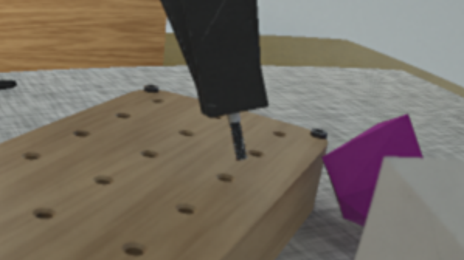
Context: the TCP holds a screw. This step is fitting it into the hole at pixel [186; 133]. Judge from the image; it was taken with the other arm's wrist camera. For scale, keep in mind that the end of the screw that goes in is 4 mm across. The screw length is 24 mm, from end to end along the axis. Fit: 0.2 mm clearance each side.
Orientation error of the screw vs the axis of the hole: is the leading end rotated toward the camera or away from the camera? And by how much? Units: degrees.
Unclear from this view: probably between 31° toward and 2° toward. A closer look or another angle would help.
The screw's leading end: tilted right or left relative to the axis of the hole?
right
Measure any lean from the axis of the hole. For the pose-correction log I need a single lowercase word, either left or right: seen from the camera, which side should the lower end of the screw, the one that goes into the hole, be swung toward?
left
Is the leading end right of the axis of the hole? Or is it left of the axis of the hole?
right
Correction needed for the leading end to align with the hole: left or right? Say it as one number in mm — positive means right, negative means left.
-19.2
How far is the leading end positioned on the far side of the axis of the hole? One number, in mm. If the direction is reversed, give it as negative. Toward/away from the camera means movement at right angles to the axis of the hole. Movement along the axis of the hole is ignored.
-31.5
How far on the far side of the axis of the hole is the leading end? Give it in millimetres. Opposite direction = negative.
-31.5
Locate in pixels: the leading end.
(241, 159)
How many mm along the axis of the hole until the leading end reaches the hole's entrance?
5.4 mm
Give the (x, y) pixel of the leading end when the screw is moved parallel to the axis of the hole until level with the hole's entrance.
(239, 175)
